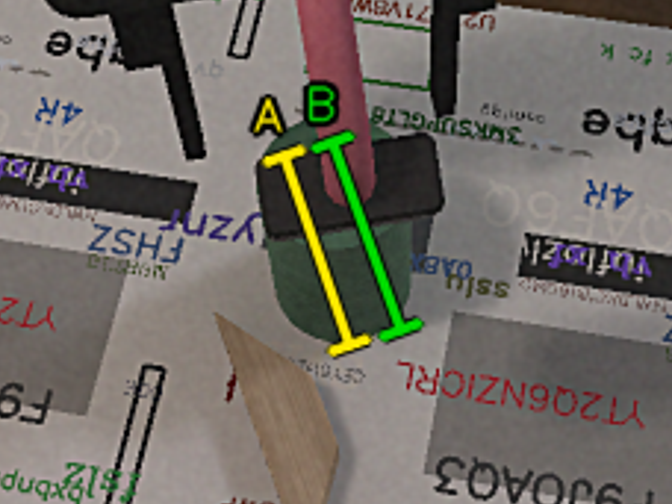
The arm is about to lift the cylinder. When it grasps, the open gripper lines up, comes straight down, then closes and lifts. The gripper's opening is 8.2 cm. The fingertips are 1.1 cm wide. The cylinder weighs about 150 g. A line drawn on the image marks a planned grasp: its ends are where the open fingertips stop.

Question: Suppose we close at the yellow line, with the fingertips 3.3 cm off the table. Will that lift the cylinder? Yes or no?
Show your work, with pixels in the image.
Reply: Open fingertips: (284, 156) and (349, 345)
Way in: clear.
The fingers overlap it by 4.4 cm from their tips.
Width at the pads: 5.1 cm
Once gripped, the pads press on it about 10° from head-on.
Weight: about 150 g
Center of mass: (338, 233), 0.9 cm horizontally from the middle of where it's gripped
The pads can hold that.
Answer: Yes
